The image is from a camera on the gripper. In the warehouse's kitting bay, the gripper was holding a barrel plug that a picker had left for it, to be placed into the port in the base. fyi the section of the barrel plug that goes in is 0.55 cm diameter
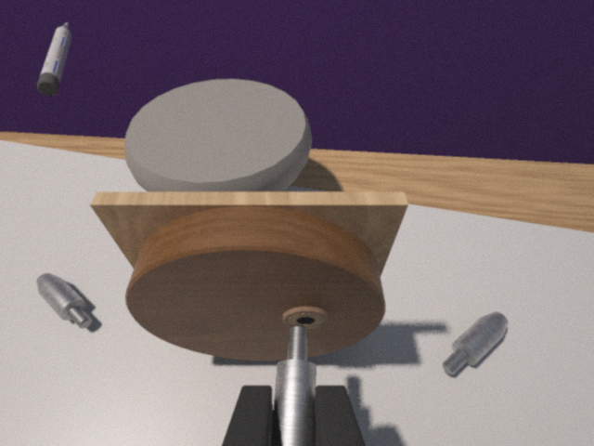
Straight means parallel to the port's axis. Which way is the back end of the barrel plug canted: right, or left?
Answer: It's canted left.
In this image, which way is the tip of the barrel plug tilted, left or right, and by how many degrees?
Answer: Right, 4 degrees
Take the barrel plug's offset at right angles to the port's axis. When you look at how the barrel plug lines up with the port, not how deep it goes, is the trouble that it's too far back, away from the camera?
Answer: No
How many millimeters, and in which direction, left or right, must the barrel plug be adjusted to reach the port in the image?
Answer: 2 mm, right
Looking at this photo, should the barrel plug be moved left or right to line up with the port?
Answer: It should be moved right.
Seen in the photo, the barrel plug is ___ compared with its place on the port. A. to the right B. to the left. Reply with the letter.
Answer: B
